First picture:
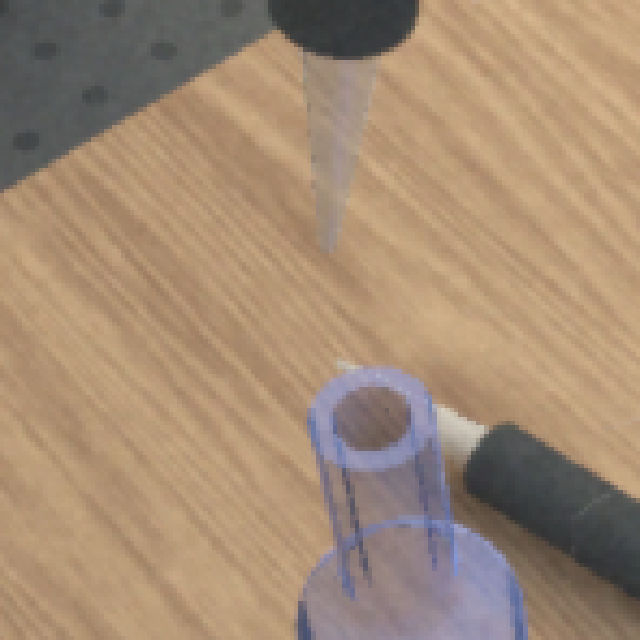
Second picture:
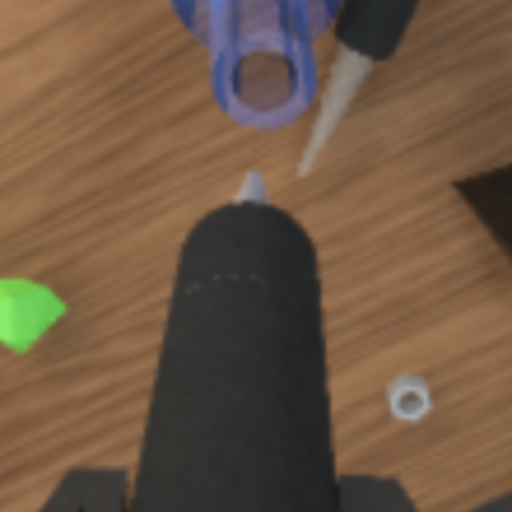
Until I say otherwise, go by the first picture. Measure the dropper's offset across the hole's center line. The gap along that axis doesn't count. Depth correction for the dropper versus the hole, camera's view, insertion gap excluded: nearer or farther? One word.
nearer

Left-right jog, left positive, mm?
-1 mm

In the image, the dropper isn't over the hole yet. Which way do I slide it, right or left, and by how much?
Right, 1 mm

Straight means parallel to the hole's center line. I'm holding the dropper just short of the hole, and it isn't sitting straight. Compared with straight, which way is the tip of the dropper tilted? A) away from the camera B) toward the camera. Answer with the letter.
B

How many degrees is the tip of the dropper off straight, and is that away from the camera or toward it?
2°, toward the camera

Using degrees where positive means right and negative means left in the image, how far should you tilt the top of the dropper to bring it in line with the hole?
-10°

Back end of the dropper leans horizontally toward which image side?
Right

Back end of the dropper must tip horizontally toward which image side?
Left
